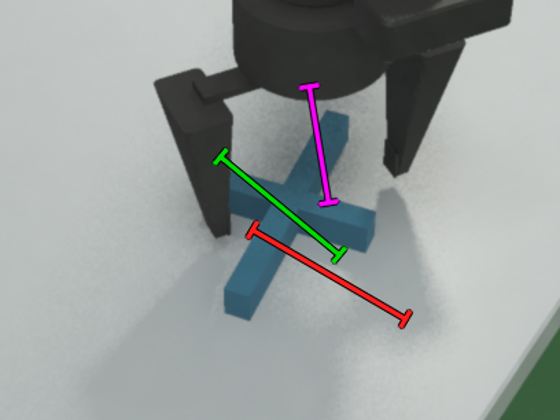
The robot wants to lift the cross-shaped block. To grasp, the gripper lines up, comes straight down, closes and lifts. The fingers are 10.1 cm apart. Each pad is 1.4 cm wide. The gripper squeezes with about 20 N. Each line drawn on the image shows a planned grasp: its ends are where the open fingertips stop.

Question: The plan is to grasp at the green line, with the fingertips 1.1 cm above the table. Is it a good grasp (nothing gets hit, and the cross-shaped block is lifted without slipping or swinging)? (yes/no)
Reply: yes
